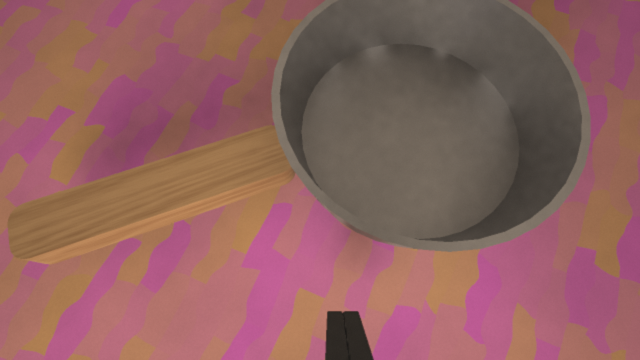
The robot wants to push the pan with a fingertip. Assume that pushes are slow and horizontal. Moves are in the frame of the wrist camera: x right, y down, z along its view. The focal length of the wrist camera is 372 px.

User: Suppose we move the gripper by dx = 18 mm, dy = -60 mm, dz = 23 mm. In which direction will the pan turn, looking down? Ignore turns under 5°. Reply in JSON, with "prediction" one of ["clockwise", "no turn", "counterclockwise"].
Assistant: {"prediction": "no turn"}

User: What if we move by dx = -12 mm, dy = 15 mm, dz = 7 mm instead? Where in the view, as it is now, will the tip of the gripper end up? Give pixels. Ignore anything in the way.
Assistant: (310, 358)

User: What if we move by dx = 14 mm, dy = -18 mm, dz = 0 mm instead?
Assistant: (379, 277)
